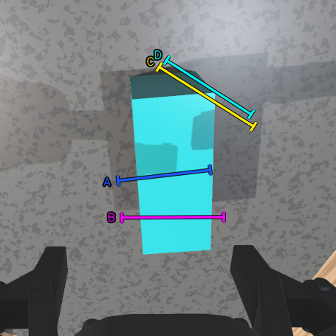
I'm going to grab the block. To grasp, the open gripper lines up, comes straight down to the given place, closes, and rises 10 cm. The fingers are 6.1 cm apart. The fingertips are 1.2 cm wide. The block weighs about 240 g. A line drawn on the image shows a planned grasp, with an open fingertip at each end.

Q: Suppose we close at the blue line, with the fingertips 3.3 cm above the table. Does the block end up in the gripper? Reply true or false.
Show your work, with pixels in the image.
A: Open fingertips: (118, 180) and (210, 170)
Way in: clear.
The fingers overlap it by 2.5 cm from their tips.
Width at the pads: 4.5 cm
Once gripped, the pads press on it about 5° from head-on.
Weight: about 240 g
Center of mass: (169, 162), 0.8 cm horizontally from the middle of where it's gripped
The pads can hold that.
Answer: true
